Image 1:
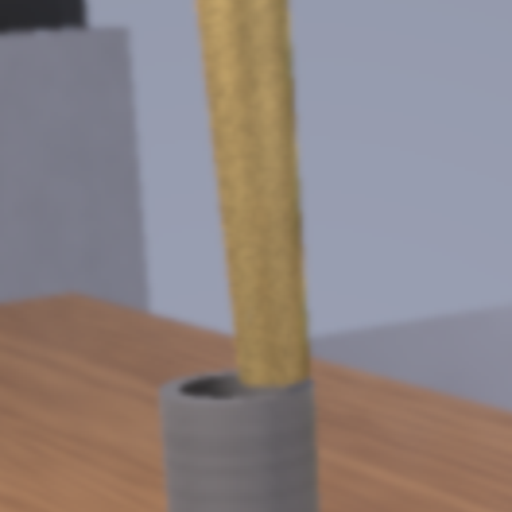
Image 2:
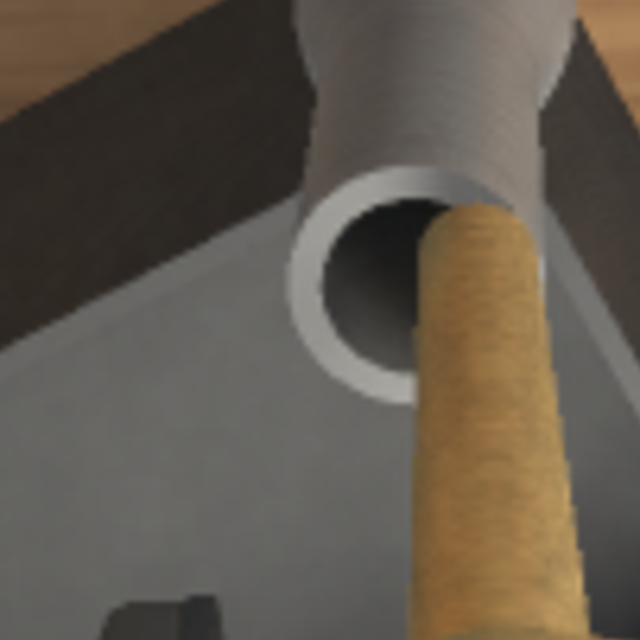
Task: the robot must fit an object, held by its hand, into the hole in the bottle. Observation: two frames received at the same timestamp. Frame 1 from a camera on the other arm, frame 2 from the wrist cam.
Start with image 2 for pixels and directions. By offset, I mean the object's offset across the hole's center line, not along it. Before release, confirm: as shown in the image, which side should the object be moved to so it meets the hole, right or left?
Left
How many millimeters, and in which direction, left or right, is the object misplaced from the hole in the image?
3.9 mm, right
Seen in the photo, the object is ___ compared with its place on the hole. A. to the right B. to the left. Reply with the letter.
A
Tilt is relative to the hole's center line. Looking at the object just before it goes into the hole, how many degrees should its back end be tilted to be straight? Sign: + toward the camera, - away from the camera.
+3°
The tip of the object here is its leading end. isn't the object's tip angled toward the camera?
yes
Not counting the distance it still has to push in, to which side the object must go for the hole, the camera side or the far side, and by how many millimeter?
To the far side, 3.0 mm.
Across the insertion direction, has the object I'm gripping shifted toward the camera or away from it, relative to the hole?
It has shifted toward the camera.
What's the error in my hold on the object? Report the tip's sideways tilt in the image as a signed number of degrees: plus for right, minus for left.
-2°
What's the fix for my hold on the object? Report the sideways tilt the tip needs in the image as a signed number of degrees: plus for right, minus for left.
2°
